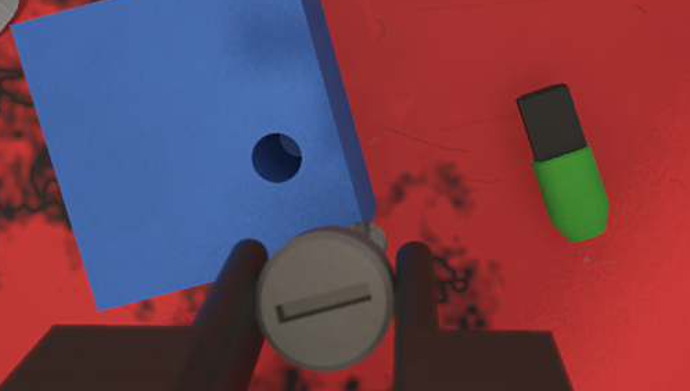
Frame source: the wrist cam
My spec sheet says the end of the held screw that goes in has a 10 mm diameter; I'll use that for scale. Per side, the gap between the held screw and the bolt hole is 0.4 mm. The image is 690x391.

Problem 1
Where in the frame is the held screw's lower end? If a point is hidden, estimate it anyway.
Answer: (363, 244)

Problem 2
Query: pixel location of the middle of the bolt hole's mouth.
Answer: (276, 158)

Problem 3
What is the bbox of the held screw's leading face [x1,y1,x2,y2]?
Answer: [340, 221, 386, 268]

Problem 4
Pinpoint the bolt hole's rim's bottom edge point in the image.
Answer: (277, 182)

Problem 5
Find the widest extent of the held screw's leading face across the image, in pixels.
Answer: 47

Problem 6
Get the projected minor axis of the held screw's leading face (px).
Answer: 46

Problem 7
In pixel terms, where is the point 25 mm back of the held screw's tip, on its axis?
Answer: (351, 263)

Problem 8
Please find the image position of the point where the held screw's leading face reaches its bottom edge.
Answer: (363, 268)

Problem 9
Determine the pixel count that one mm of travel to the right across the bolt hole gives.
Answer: 4.7

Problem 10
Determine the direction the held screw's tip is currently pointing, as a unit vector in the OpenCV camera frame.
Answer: [0.03, 0.04, 1.00]

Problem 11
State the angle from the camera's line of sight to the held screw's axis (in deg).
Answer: 9

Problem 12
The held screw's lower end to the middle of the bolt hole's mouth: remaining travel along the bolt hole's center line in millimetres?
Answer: Hard to tell from nearly end-on: about 2 to 22 mm. A look from the side would help.

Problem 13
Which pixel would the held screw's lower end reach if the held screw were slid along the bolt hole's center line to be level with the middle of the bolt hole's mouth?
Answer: (366, 236)

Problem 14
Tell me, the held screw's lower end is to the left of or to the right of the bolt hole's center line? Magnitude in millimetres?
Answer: 18.9 mm right

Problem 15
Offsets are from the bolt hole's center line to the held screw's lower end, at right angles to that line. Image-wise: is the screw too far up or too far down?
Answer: Too far down

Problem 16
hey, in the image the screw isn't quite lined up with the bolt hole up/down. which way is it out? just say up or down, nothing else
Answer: down

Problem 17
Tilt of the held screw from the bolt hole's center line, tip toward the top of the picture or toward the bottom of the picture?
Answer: Down

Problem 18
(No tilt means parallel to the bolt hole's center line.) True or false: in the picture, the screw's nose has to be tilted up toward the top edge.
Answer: True

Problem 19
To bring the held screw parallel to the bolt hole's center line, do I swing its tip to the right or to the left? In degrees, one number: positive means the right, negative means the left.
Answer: -1
